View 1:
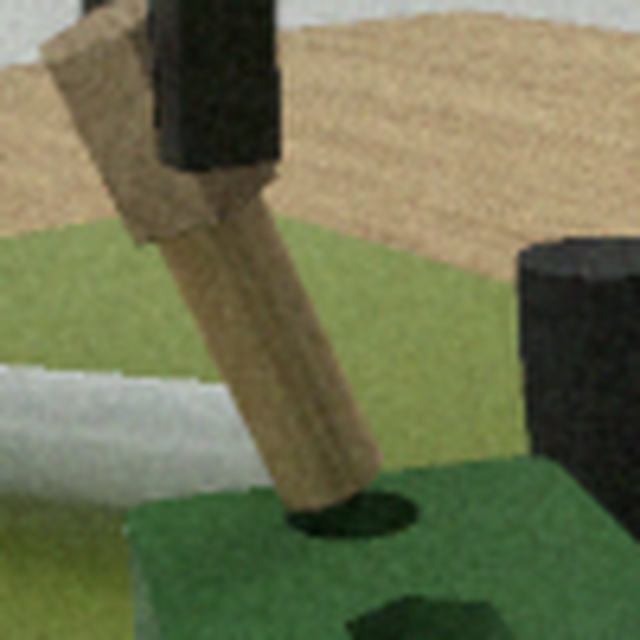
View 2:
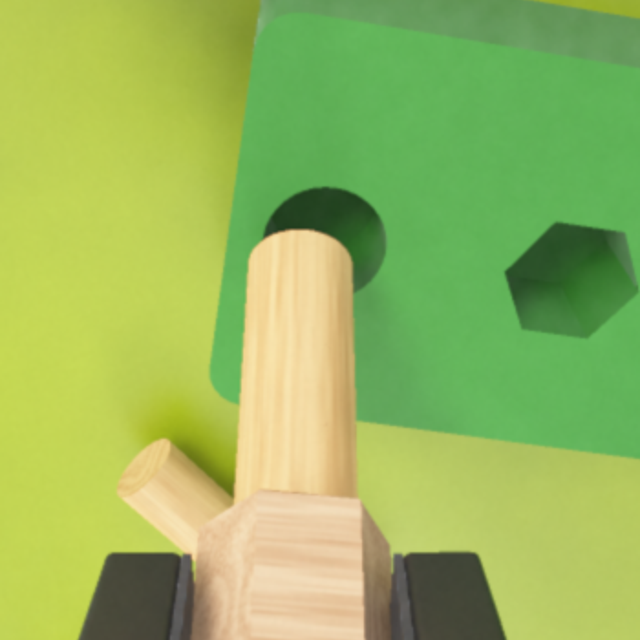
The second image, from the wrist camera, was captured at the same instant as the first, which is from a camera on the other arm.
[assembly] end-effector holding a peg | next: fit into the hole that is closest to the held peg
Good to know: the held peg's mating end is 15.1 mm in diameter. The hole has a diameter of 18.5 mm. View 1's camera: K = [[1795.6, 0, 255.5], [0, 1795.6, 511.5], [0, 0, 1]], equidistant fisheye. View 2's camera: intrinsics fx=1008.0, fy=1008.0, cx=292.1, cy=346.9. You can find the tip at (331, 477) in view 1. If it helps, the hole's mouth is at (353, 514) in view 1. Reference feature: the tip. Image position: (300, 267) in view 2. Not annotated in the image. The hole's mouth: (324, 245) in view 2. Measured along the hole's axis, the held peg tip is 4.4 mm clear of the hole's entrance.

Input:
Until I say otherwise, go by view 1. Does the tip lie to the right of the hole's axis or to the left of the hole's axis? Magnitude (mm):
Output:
2.7 mm left
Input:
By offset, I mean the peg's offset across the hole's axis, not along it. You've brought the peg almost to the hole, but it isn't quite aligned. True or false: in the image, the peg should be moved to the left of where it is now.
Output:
False
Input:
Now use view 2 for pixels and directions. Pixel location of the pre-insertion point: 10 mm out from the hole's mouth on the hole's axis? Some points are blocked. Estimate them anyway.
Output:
(326, 275)
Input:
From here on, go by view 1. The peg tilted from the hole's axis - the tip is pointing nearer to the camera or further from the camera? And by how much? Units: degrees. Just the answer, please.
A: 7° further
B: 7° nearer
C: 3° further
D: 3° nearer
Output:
A
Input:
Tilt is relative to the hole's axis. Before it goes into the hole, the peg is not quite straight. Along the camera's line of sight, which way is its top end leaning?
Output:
Toward the camera
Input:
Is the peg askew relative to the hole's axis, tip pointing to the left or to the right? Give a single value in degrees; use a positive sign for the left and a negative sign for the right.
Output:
-20
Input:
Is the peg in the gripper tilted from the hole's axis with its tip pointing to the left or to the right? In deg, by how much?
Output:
20° right
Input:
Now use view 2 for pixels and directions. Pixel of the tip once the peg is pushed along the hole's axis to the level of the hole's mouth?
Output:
(300, 254)
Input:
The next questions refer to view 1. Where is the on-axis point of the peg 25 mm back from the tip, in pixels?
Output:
(258, 322)
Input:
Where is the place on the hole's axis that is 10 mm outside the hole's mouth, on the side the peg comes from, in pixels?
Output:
(350, 445)
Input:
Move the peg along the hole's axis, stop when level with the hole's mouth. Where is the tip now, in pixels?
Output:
(333, 507)
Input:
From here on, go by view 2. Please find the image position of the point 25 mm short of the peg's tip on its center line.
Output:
(297, 407)
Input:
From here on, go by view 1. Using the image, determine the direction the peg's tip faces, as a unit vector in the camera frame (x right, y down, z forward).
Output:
[0.40, 0.80, 0.44]
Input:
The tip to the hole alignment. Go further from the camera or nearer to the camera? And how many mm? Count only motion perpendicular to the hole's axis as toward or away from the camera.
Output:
2.9 mm nearer
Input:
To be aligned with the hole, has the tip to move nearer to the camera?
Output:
Yes
